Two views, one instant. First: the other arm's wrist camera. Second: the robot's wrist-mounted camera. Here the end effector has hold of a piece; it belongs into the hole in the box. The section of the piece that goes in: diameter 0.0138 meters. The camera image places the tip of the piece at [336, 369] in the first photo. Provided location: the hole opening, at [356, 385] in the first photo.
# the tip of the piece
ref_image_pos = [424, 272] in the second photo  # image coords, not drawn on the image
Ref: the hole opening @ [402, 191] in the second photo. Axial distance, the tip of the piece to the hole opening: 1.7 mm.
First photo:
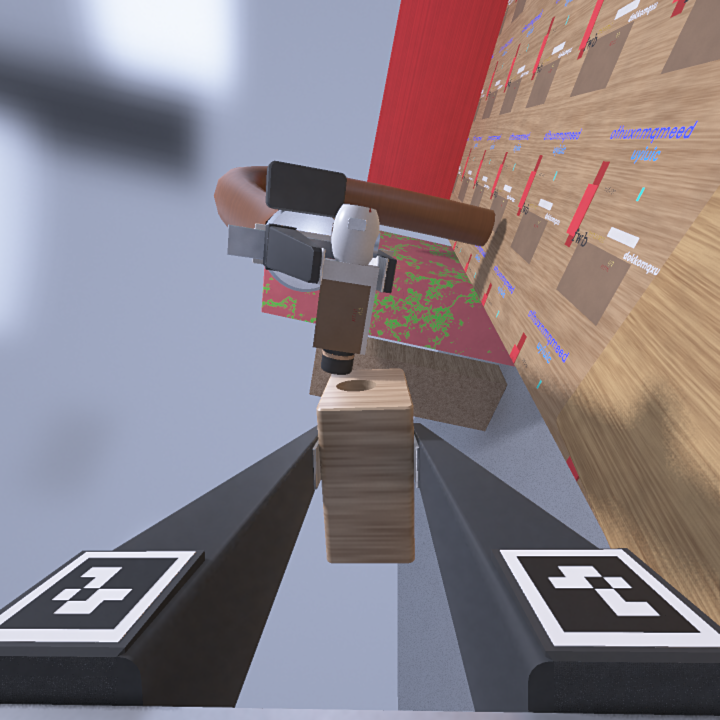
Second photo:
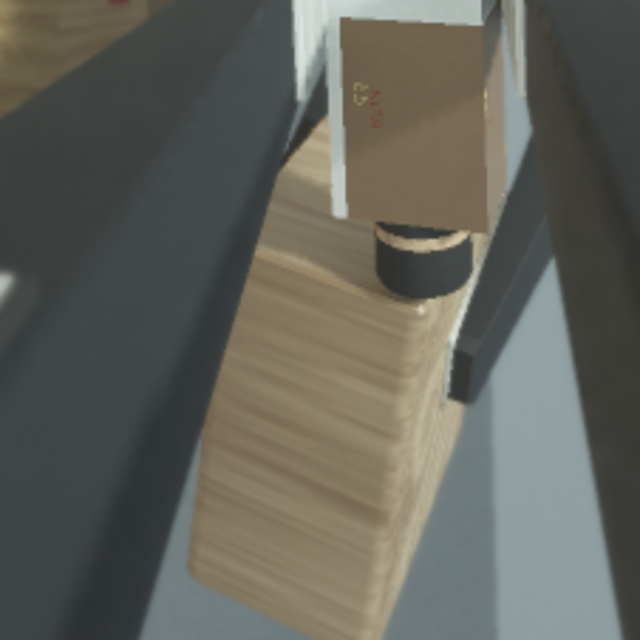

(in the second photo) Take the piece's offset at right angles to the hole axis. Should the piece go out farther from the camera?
Yes
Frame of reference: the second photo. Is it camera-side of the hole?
Yes.
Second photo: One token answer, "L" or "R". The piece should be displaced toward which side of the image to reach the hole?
L
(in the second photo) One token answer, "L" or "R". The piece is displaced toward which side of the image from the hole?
R
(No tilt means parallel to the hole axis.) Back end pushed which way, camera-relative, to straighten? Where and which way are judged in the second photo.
Toward the camera.
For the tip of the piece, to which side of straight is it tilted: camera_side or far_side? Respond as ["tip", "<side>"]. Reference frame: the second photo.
["tip", "camera_side"]
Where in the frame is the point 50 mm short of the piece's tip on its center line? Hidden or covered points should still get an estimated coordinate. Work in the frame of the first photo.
[353, 252]
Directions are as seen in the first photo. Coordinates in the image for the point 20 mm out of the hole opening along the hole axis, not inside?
[354, 334]
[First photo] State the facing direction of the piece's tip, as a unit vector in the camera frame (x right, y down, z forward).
[-0.15, 0.95, 0.29]
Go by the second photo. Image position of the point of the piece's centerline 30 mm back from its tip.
[417, 64]
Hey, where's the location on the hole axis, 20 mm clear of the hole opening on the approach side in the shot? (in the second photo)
[418, 77]
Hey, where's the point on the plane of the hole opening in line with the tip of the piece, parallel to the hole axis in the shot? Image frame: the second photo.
[422, 282]
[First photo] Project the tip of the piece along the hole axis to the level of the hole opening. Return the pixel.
[336, 373]
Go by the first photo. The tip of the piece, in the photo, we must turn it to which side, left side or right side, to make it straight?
right
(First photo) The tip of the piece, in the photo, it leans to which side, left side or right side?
left
